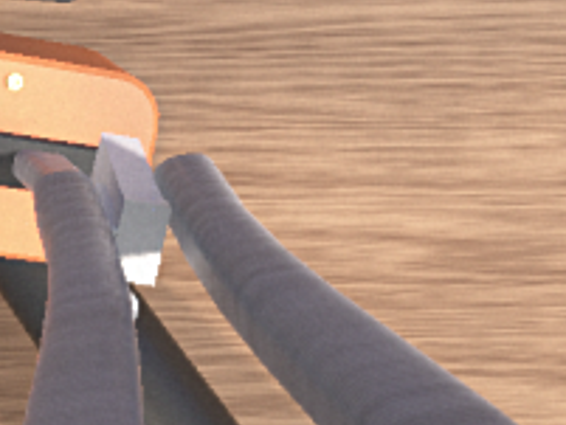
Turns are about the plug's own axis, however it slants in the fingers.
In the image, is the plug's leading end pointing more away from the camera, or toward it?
away
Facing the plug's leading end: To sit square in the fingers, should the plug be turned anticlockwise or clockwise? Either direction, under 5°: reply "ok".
clockwise
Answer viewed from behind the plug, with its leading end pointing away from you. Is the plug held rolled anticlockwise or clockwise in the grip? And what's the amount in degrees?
clockwise, 18°
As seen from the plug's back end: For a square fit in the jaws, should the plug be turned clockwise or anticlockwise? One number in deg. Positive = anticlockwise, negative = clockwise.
18
